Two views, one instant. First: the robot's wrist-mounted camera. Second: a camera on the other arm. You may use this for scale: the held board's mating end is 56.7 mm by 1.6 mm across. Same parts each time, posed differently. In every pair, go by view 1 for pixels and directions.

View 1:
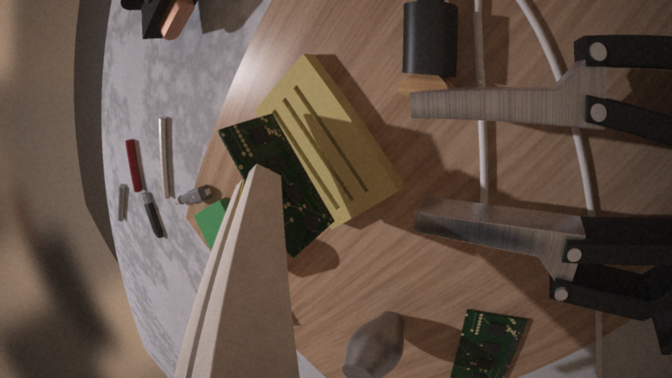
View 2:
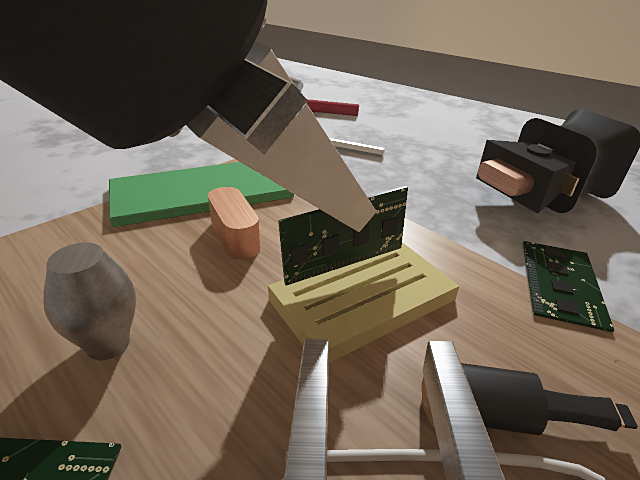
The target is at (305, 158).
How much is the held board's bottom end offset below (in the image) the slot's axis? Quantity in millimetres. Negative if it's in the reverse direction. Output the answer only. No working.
3
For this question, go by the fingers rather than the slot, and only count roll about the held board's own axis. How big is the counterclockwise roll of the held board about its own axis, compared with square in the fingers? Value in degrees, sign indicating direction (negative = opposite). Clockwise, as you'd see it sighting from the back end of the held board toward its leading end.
-6.9
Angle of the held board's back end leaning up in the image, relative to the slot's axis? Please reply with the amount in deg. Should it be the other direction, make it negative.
-3.4
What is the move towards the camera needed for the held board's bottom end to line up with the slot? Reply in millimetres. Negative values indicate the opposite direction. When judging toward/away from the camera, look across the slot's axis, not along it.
-3
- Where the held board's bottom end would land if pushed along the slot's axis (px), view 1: (311, 163)
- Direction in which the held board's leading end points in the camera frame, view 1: [0.50, -0.37, 0.78]

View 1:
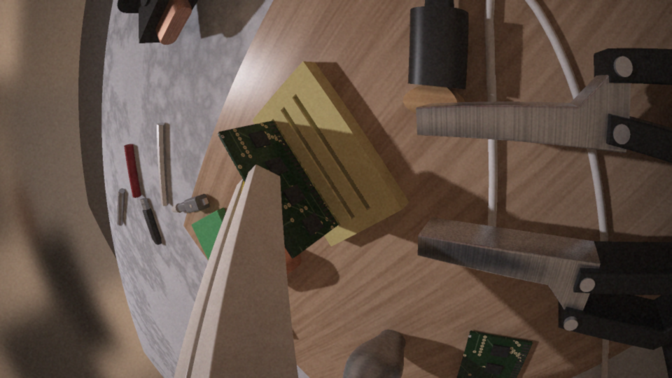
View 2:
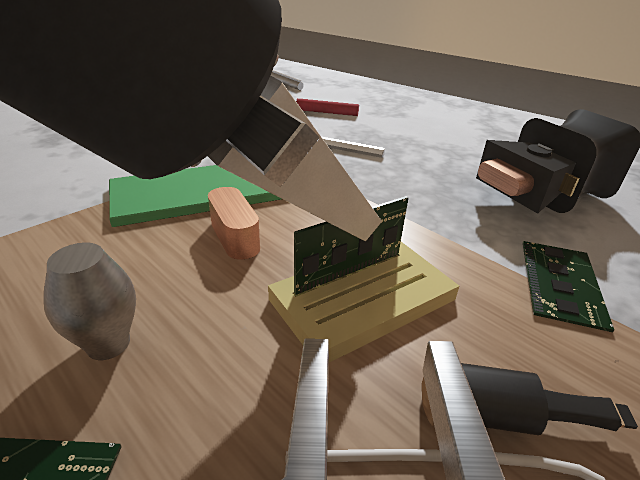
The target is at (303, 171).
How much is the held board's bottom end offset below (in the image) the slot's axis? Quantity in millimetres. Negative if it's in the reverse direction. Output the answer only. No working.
0
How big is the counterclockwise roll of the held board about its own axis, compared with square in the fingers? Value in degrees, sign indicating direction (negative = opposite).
0.0
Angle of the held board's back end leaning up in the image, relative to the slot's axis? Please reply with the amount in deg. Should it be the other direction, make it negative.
0.0
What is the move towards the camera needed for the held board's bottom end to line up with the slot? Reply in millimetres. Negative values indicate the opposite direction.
0
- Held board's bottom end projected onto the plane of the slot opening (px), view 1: (303, 171)
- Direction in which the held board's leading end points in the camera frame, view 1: [0.53, -0.30, 0.80]

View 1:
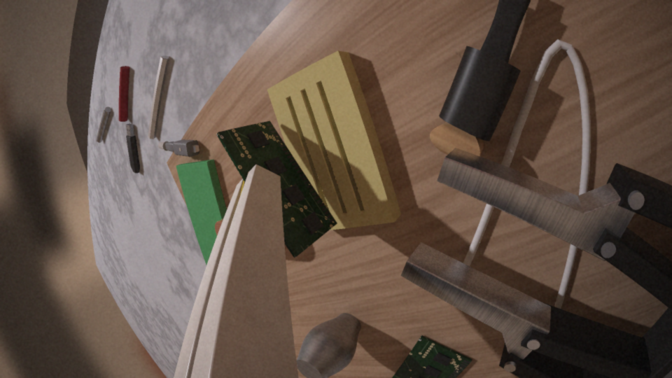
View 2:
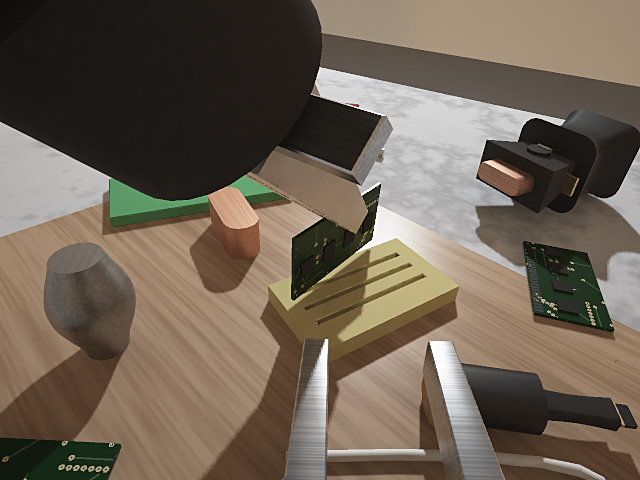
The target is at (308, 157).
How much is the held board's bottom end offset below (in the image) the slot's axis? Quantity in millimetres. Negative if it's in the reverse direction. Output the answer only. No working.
5
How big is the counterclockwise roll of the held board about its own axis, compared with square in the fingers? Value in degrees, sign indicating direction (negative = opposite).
0.0
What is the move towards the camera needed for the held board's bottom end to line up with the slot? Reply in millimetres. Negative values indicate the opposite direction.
4
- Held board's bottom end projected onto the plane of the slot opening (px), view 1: (305, 170)
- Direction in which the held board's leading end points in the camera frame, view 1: [0.49, -0.31, 0.82]

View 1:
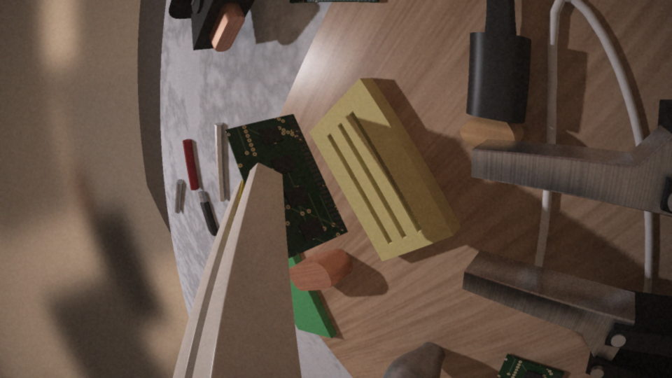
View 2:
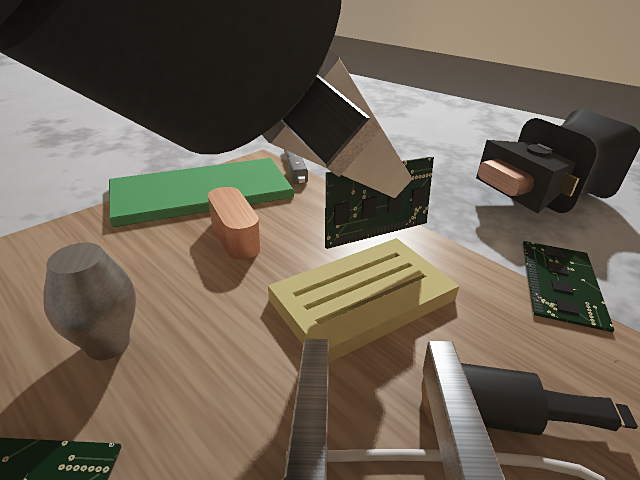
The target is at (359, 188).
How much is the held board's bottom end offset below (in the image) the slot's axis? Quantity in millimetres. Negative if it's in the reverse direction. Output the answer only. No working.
-14
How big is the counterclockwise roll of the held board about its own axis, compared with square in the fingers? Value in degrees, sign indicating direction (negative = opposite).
-2.1
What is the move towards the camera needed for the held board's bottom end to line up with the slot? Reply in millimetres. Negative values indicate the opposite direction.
1
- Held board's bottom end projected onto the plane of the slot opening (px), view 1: (345, 160)
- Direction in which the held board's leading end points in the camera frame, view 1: [0.82, -0.30, 0.49]

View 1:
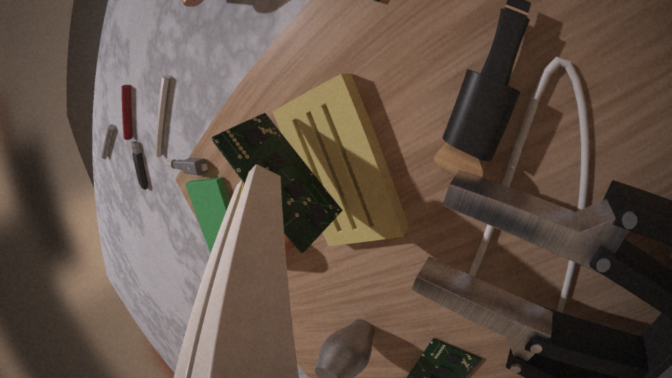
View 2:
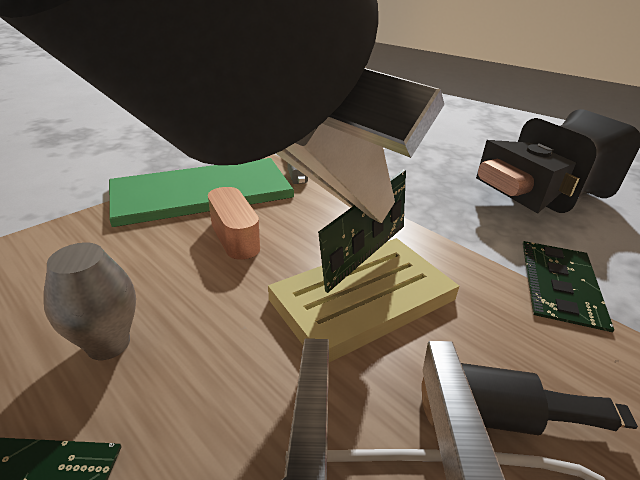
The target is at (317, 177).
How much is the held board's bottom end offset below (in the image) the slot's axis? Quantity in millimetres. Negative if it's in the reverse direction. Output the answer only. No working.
-9
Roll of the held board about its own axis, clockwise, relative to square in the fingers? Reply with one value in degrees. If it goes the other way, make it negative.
-0.4
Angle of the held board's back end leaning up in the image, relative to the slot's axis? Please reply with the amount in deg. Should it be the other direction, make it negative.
-7.0
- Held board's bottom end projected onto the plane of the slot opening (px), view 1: (310, 158)
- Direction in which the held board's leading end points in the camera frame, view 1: [0.49, -0.47, 0.73]
